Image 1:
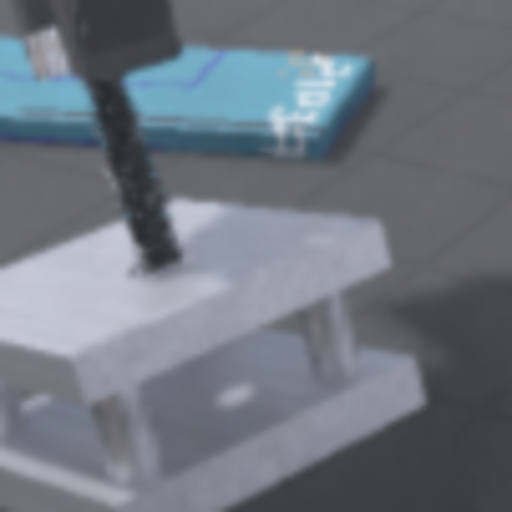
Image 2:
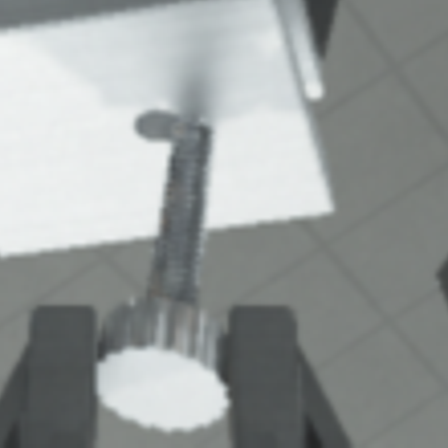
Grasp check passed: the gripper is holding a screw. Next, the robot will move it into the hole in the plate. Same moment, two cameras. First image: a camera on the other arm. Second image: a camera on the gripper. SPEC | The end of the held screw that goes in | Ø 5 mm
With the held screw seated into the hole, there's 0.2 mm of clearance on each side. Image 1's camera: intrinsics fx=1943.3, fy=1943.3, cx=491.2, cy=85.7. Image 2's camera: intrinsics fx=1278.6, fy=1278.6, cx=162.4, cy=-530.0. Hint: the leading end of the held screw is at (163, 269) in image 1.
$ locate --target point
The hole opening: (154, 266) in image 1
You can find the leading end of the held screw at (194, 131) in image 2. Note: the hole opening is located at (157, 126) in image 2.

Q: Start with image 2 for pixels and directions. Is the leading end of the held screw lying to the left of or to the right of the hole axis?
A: Right

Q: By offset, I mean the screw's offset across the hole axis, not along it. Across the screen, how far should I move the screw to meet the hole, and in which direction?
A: 4 mm to the left

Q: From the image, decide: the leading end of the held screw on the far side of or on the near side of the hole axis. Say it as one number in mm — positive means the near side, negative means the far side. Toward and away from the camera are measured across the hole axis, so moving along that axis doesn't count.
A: 0

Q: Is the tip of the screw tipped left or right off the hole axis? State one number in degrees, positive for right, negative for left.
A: 6.8

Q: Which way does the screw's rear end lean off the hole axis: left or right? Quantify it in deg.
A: 6.8° left
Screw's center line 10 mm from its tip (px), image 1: (132, 171)
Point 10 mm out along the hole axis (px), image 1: (127, 170)
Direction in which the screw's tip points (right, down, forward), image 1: [0.28, 0.95, 0.09]
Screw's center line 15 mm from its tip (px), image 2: (175, 273)
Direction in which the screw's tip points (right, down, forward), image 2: [0.14, -0.44, 0.88]
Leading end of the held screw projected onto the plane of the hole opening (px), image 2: (194, 127)
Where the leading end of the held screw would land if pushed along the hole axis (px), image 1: (164, 273)

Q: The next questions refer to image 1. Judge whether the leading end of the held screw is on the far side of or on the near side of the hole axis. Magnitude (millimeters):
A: 4 mm to the near side

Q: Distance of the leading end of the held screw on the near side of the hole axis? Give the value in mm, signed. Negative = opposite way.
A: 4
